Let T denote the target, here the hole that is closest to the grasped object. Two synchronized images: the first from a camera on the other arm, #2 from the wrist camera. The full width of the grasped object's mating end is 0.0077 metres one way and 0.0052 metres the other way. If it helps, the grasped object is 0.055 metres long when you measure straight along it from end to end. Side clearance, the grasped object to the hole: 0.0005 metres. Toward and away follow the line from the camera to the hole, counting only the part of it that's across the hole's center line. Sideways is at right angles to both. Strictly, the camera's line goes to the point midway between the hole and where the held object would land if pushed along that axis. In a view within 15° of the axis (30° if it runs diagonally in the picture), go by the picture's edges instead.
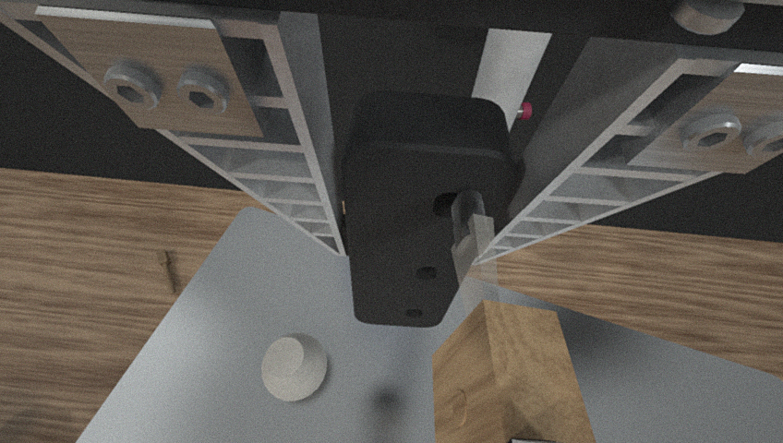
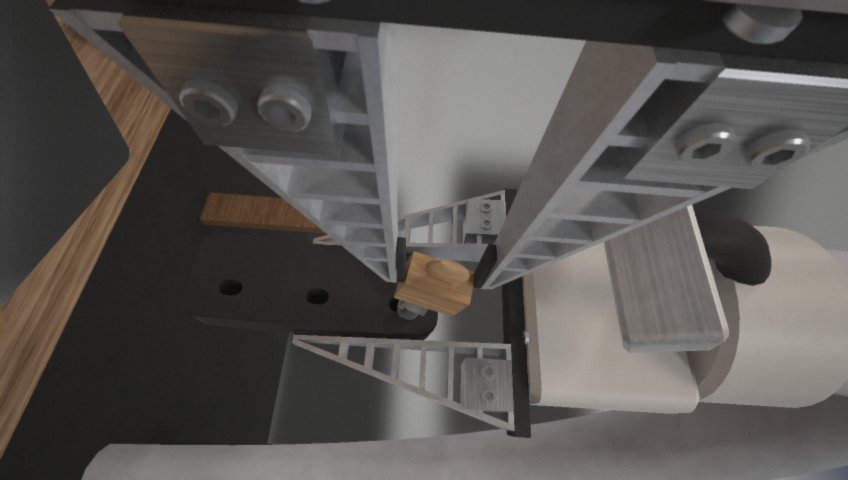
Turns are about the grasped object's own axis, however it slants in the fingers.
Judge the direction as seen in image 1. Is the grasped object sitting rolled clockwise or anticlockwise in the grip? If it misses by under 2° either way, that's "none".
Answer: Clockwise
